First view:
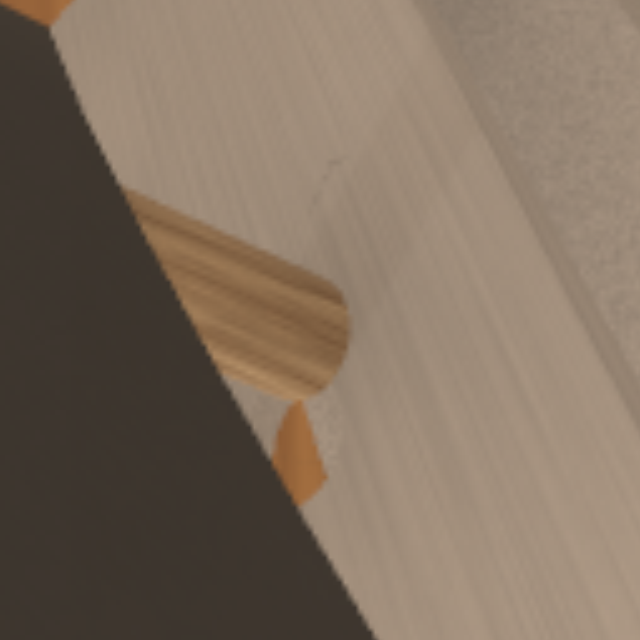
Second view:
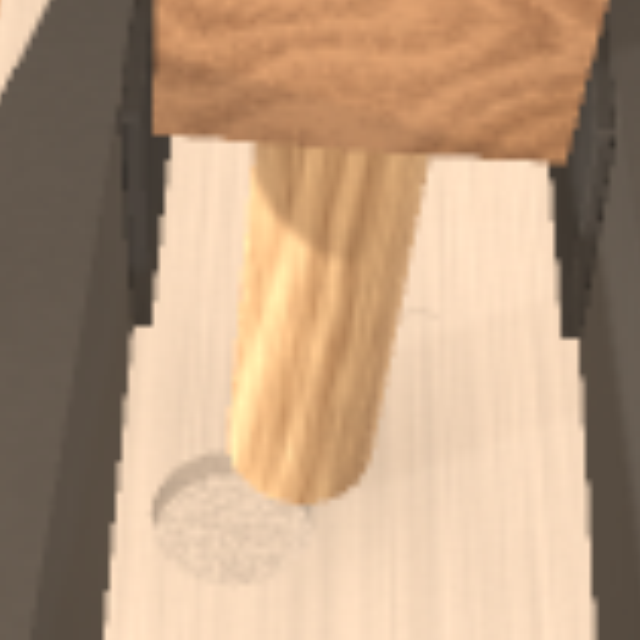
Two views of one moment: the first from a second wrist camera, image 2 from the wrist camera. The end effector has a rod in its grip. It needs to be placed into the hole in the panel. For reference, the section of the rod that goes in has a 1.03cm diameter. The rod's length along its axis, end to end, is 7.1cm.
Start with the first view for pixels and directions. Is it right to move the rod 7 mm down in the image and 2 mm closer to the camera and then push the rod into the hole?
Not yet. Tilt the rod's rear end 5° farther from the camera, pivoting on its tip. Then make that move, and push it straight in.
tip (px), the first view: (301, 337)
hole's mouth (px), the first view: (290, 436)
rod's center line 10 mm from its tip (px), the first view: (210, 297)
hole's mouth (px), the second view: (232, 517)
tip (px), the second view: (300, 441)
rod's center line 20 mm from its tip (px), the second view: (322, 283)
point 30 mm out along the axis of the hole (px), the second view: (234, 242)
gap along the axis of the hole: 1 mm
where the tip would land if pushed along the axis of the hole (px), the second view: (300, 446)
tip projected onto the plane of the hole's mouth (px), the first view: (306, 339)
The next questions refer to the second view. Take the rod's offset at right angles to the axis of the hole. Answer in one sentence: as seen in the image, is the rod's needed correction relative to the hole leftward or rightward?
Its needed correction is leftward.
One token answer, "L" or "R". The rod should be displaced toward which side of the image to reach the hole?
L
